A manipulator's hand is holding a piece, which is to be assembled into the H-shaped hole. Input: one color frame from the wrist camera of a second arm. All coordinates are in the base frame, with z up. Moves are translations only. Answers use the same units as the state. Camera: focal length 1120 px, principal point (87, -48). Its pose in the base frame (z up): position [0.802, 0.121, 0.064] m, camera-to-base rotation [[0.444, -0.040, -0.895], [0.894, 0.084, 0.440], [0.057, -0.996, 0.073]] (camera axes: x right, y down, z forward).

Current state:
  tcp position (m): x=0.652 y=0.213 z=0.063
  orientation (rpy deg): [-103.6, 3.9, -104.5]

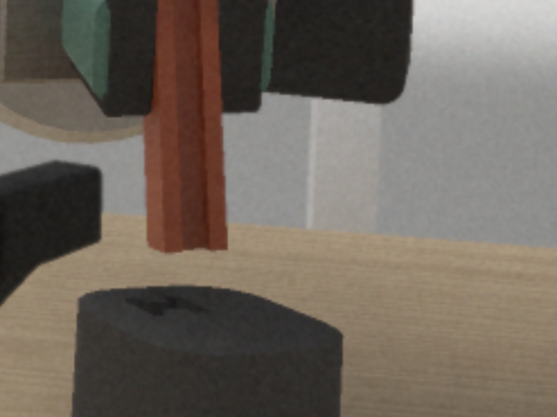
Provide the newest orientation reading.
[-103.6, 3.9, -104.5]
